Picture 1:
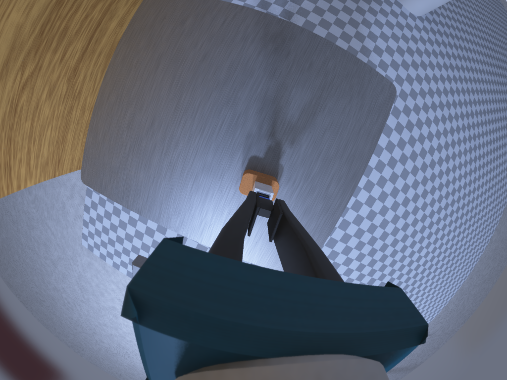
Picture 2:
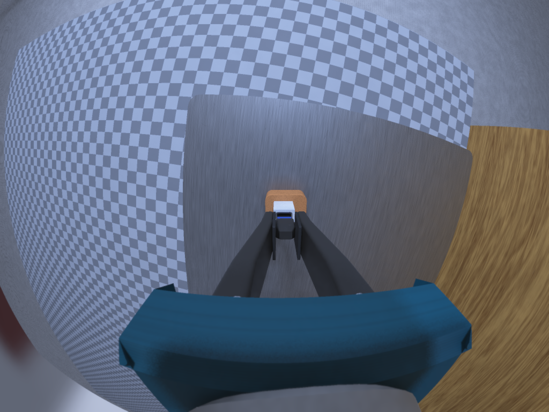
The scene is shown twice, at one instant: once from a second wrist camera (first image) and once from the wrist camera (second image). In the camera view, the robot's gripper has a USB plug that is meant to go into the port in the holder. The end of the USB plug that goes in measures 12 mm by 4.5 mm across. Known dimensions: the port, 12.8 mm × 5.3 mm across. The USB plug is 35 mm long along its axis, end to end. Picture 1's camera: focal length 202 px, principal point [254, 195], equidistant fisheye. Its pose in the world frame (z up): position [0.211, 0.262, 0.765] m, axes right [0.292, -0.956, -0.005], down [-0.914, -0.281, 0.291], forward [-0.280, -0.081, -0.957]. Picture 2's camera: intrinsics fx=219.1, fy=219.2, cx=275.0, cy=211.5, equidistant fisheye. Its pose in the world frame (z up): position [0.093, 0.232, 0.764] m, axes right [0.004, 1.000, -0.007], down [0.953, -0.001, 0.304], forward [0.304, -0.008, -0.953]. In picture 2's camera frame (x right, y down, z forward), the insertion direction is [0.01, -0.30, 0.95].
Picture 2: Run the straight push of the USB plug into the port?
Yes. It's lined up and straight, so guide it straight in.
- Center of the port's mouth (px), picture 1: [262, 196]
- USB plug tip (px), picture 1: [263, 199]
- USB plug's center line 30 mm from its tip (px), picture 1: [264, 210]
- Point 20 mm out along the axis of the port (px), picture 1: [263, 203]
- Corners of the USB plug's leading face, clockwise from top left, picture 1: [257, 195], [269, 198], [268, 203], [256, 199]
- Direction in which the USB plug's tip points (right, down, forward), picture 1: [0.01, -0.29, 0.96]
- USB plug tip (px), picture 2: [284, 219]
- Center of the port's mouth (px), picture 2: [284, 216]
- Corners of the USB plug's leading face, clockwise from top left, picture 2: [277, 216], [291, 216], [291, 221], [277, 221]
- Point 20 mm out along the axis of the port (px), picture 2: [284, 223]
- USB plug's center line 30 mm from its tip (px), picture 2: [285, 232]
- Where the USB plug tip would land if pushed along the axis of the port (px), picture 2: [284, 215]
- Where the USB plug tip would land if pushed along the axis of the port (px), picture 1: [262, 196]
